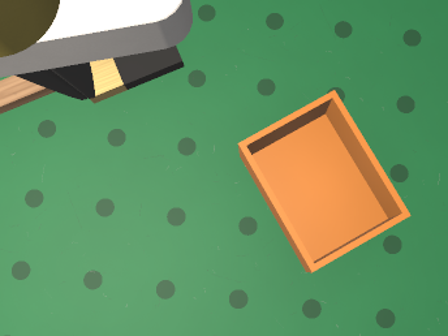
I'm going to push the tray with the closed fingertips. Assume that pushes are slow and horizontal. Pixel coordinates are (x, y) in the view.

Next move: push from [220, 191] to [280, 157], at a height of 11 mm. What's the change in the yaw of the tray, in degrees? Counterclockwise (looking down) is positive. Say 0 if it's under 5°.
-26
